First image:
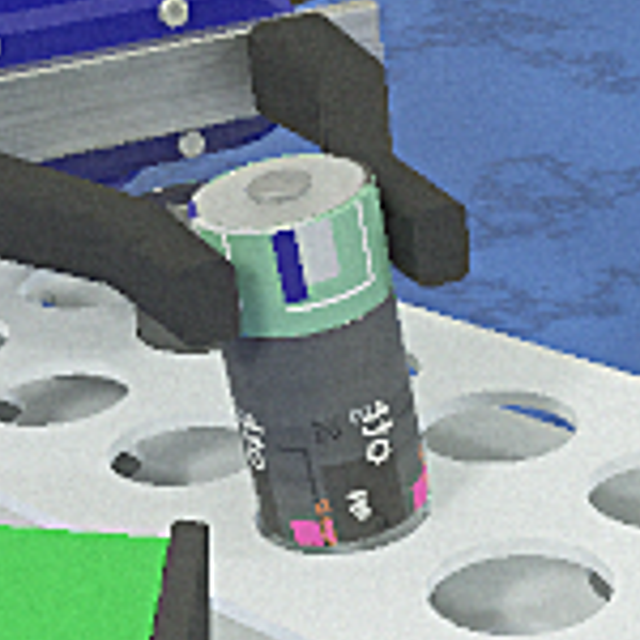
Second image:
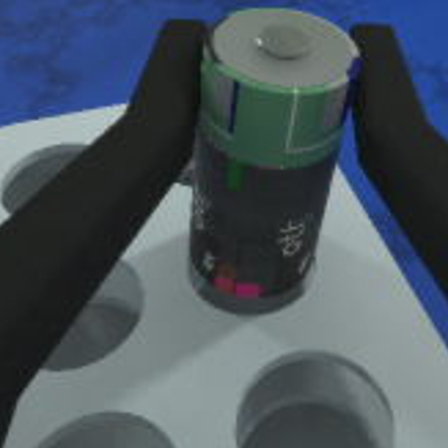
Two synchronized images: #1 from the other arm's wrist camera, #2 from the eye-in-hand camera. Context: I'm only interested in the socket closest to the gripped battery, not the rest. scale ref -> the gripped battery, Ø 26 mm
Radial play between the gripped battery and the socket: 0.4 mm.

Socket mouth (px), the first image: (342, 511)
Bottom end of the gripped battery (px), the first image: (344, 499)
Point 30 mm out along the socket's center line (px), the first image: (324, 329)
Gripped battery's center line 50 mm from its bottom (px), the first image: (280, 190)
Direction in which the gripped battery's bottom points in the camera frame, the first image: [0.15, 0.81, 0.56]
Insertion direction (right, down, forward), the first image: [0.06, 0.85, 0.52]
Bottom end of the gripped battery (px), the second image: (251, 246)
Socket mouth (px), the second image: (251, 259)
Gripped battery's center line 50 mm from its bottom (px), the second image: (283, 45)
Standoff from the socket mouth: 3 mm
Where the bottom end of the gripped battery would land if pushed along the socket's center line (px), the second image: (251, 254)
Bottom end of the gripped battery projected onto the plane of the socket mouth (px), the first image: (346, 514)
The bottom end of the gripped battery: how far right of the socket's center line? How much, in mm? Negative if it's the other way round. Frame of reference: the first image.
1
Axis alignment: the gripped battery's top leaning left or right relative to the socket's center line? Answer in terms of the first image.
Left
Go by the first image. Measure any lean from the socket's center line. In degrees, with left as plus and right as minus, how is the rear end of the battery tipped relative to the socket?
+5°
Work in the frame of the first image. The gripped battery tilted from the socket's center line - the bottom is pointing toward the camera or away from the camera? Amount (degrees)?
Away, 3 deg
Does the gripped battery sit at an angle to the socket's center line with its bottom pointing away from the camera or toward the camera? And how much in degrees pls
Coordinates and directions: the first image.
Away, 3 deg
